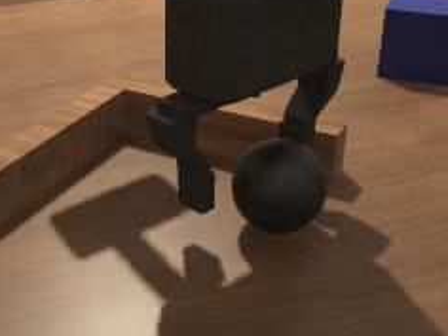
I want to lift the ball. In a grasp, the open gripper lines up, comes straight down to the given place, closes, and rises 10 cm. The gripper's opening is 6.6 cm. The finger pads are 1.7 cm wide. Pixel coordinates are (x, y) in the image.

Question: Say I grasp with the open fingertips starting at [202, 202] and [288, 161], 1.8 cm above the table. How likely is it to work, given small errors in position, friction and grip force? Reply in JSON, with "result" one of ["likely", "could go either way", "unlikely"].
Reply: {"result": "could go either way"}
